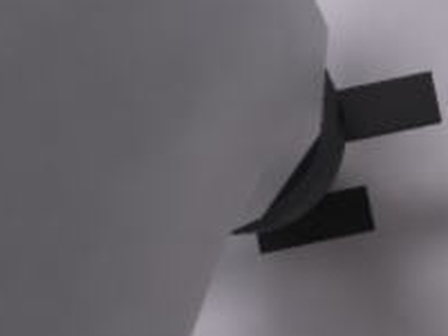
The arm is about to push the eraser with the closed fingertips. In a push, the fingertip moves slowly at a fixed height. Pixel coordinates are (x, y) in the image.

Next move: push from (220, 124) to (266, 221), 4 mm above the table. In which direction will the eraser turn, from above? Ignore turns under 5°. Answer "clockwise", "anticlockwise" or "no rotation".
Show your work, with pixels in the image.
In the image, it goes mostly down.
The center of mass is at (314, 219).
The push's line passes left of the center of mass.
Pushing down, left of the center of mass, turns it counterclockwise.
Answer: anticlockwise
